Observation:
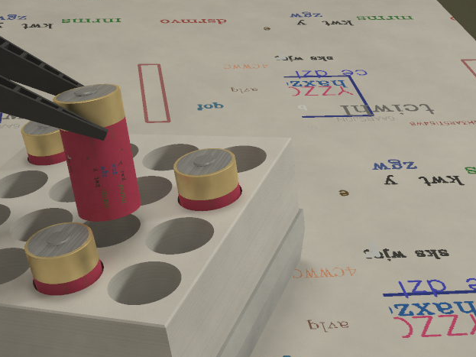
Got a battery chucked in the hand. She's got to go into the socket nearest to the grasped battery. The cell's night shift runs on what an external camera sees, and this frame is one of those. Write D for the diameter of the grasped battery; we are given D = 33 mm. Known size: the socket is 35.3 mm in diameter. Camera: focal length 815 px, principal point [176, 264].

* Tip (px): [109, 208]
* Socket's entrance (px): [107, 229]
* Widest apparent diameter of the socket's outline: 67 px
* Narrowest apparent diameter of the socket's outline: 32 px
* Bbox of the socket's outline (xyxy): [74, 212, 140, 247]
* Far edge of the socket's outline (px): [103, 214]
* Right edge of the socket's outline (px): [140, 221]
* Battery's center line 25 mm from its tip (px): [100, 163]
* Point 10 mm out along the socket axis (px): [103, 213]
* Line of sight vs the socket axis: 61°
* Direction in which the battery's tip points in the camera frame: [0.15, 0.89, 0.43]
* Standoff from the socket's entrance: 11.6 mm
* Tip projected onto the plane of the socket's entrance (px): [114, 228]

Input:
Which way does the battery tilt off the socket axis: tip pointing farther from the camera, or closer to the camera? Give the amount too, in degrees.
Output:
7° closer

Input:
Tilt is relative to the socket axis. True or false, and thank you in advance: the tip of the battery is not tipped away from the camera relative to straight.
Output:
True

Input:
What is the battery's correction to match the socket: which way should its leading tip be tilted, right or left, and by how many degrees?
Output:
Right, 2 degrees

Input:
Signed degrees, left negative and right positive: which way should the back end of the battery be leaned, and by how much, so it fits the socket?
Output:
-2°
